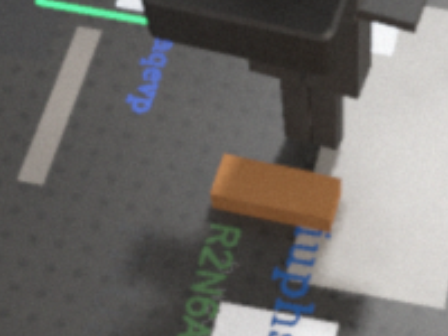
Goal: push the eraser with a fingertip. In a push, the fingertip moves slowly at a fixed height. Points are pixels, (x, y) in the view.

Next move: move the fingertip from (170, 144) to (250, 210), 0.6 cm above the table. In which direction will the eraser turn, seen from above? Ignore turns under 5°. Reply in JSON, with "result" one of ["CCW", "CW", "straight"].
{"result": "CCW"}
